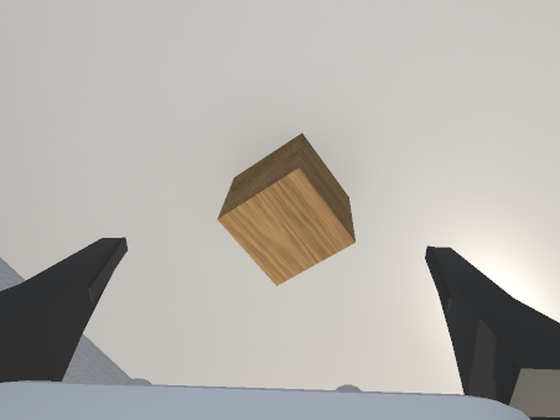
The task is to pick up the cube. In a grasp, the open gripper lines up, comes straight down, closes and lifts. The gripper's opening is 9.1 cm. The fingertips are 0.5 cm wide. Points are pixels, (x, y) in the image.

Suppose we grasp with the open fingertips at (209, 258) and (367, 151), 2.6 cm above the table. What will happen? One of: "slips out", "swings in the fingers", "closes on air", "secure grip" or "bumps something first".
secure grip
